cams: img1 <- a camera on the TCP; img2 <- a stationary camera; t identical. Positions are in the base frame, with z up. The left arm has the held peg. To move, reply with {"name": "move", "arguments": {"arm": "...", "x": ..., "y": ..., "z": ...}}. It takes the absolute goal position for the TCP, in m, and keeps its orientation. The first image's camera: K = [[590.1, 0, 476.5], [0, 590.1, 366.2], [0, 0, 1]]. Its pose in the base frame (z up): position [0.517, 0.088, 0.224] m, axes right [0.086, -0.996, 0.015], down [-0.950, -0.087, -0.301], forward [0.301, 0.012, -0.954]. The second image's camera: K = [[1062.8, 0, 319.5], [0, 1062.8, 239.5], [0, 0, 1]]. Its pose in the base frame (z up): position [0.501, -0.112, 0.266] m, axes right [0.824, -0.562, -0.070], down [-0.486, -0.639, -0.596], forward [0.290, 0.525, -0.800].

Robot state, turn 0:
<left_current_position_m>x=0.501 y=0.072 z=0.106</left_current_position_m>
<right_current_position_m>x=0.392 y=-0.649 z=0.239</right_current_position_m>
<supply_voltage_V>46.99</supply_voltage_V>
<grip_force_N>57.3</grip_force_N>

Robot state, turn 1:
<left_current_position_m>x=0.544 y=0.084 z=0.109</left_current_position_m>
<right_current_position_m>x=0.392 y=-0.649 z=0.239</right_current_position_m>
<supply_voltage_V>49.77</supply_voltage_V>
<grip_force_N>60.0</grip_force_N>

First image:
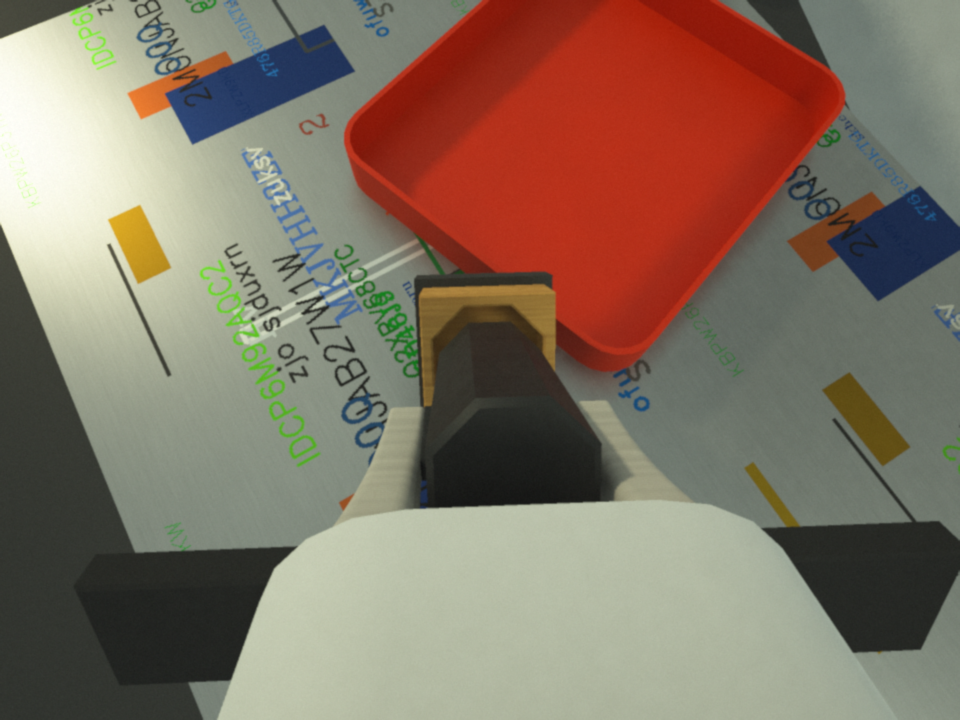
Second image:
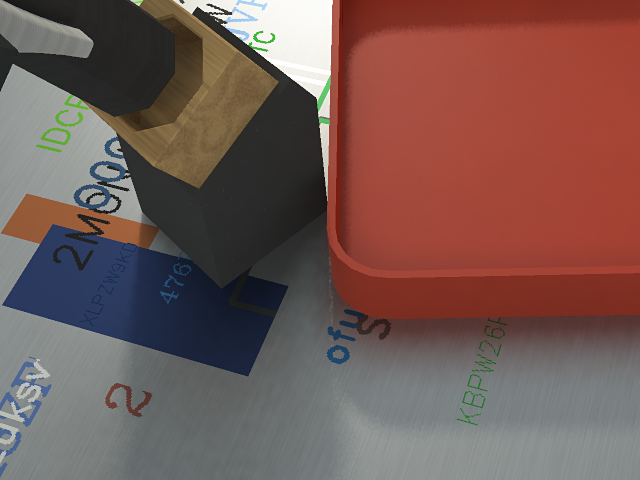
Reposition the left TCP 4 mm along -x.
{"name": "move", "arguments": {"arm": "left", "x": 0.540, "y": 0.084, "z": 0.109}}

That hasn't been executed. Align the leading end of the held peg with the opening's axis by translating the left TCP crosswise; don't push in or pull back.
{"name": "move", "arguments": {"arm": "left", "x": 0.545, "y": 0.084, "z": 0.109}}
